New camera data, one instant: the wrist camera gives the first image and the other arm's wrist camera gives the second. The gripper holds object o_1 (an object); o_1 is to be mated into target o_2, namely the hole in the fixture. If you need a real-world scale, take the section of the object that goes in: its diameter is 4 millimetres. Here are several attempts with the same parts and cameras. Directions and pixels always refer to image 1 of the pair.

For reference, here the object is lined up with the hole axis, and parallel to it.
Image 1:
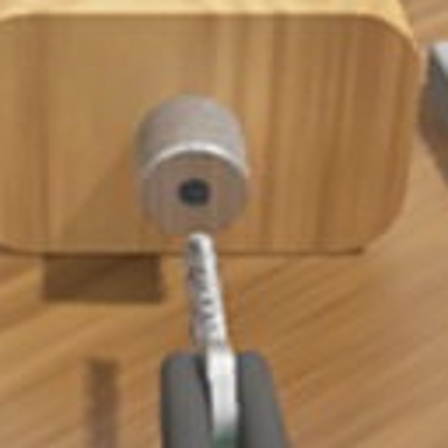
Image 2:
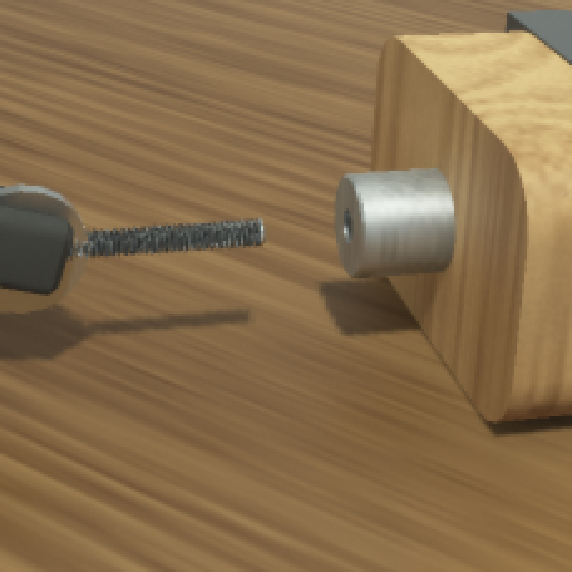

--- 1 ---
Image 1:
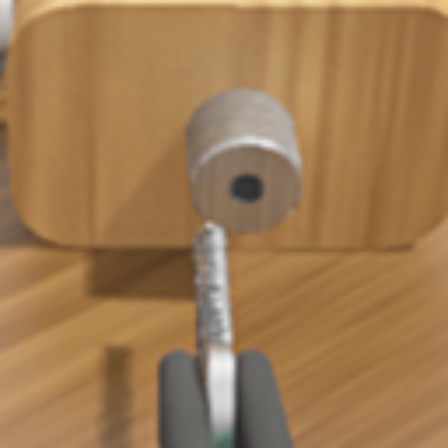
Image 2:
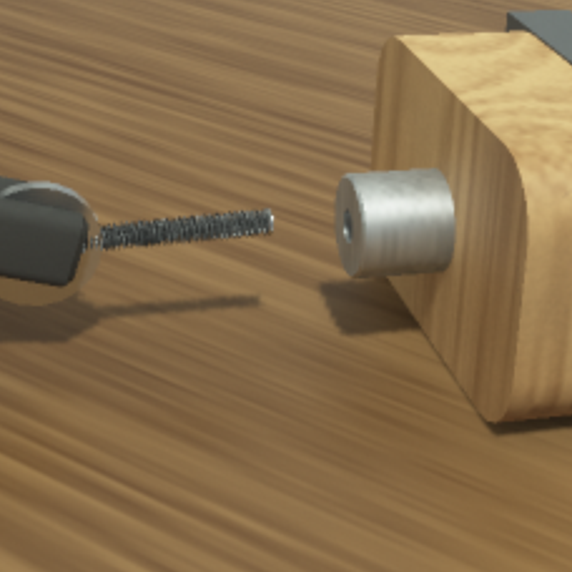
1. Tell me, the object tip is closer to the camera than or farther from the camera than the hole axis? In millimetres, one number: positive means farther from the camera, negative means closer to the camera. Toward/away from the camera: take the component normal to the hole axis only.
0.1
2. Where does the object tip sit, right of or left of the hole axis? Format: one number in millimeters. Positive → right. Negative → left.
-5.0
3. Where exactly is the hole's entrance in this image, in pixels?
(246,189)
